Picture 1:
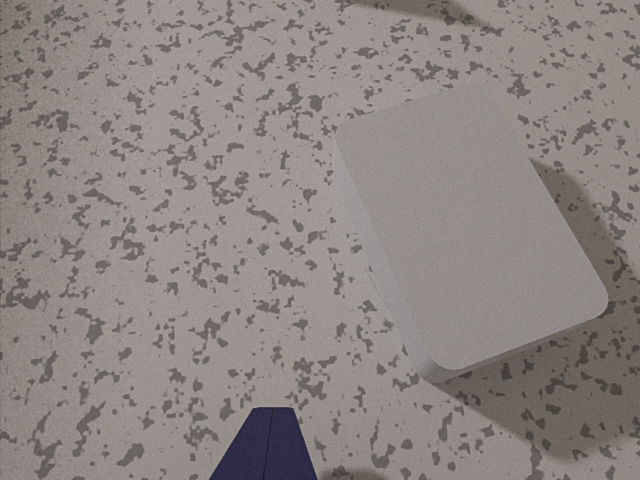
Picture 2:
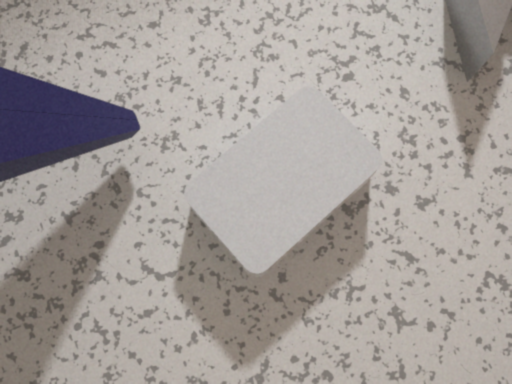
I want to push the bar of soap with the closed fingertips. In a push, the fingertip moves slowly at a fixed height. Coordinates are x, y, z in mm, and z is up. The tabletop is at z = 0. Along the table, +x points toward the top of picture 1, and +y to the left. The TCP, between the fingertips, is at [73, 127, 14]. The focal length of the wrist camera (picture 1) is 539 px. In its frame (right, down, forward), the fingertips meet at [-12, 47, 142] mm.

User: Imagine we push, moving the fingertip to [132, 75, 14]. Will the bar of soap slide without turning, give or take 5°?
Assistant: Yes.
